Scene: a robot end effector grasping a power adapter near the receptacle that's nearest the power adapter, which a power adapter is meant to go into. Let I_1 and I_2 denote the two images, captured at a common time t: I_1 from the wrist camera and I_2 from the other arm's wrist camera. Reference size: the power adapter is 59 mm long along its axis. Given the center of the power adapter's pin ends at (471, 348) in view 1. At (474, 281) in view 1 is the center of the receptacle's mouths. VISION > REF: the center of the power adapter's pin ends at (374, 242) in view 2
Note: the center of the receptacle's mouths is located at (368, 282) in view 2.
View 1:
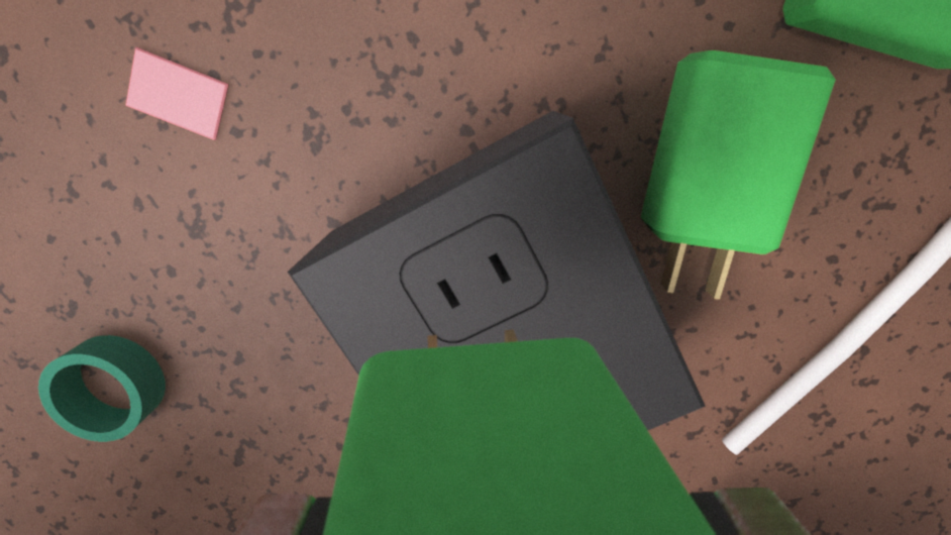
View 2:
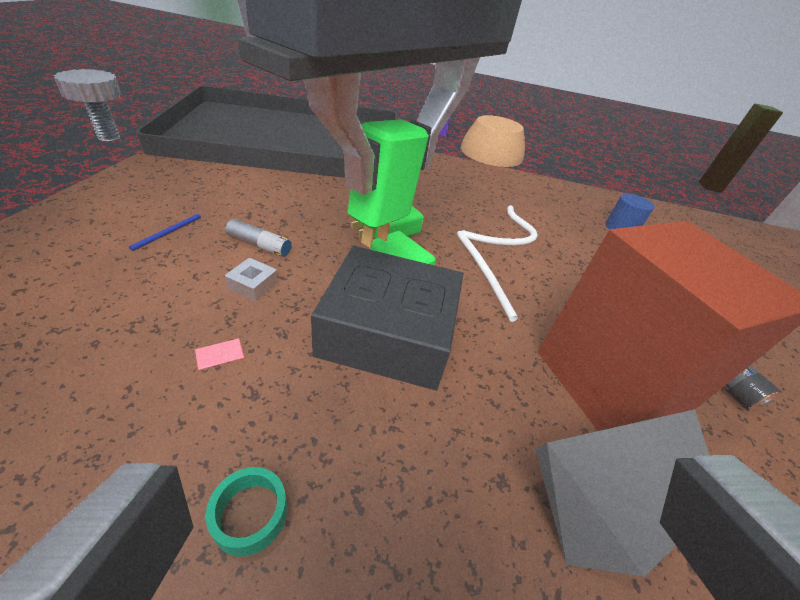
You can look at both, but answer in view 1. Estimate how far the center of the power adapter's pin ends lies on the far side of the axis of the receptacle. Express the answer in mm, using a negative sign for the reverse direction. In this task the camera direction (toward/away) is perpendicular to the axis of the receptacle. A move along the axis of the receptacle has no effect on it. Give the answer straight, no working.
1.0
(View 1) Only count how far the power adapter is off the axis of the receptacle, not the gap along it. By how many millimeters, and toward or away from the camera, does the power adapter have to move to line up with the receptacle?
1.0 mm toward the camera.
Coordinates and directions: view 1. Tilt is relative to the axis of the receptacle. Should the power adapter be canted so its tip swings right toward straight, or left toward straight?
Right
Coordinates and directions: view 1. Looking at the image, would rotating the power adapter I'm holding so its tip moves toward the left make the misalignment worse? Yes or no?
Yes
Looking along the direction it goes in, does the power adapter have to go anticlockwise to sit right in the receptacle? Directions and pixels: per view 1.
Yes
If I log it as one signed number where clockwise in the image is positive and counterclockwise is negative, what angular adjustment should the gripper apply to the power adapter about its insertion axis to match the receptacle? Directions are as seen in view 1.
-26°
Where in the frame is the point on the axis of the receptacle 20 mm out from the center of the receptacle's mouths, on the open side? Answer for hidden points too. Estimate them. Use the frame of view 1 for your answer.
(471, 319)
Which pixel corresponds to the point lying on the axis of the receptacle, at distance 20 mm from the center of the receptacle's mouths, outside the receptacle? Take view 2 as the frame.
(371, 255)
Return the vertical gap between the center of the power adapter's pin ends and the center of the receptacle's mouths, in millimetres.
29.4
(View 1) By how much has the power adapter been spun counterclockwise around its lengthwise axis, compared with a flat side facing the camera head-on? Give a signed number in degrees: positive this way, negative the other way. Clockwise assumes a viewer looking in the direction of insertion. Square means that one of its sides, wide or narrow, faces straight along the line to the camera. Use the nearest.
-7
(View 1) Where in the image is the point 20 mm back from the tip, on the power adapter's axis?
(484, 419)
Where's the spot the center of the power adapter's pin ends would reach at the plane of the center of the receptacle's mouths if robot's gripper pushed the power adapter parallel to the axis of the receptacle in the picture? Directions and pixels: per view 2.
(369, 283)
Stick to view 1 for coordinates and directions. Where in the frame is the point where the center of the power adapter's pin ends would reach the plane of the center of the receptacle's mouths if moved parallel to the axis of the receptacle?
(475, 285)
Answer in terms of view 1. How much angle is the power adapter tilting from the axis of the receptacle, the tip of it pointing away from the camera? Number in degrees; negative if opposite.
0
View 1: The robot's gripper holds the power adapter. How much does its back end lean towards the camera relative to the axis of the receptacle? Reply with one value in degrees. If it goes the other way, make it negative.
0
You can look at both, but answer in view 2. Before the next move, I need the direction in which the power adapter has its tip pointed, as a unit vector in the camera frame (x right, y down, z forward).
[-0.20, 0.77, 0.60]
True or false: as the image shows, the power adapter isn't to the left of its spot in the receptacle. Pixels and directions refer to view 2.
True
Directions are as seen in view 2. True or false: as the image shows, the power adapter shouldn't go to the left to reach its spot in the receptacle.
False
